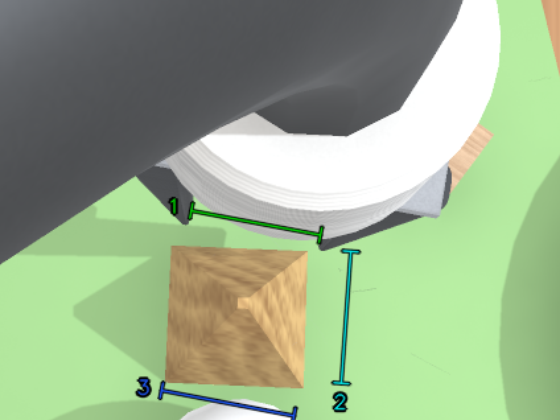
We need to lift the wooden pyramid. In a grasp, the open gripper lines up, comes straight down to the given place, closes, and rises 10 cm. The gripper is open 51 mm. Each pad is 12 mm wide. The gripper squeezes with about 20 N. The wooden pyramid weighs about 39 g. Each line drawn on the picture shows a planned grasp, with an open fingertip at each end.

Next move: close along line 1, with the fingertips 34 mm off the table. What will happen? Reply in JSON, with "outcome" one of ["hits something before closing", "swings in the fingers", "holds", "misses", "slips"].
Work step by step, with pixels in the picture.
Open fingertips: (191, 210) and (320, 235)
Way in: clear.
Between the pads: nothing. They close 14 mm to the side of it.
Answer: {"outcome": "misses"}
